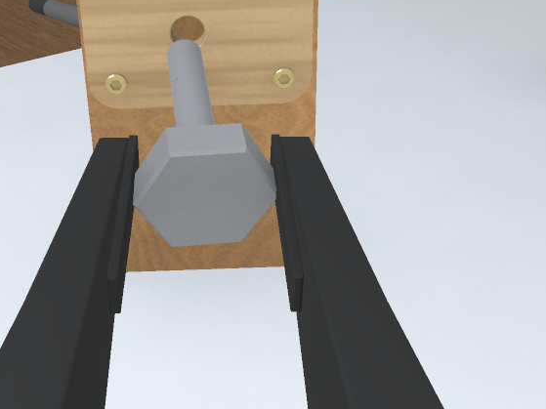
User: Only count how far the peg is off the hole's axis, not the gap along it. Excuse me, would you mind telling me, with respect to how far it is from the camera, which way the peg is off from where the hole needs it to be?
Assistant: Too far from the camera
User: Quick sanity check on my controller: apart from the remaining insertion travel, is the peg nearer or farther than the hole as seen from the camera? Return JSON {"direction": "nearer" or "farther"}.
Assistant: {"direction": "farther"}
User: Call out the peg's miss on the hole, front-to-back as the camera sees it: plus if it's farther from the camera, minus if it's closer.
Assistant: +0.9 mm
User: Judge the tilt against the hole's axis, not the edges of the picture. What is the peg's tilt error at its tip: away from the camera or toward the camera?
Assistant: The tip is off by 13.7° toward the camera.
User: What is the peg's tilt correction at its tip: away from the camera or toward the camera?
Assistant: The tip needs 13.7° away from the camera.
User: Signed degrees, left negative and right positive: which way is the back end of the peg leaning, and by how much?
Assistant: +7.1°
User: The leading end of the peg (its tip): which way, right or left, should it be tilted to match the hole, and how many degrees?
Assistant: Right, 7.1°
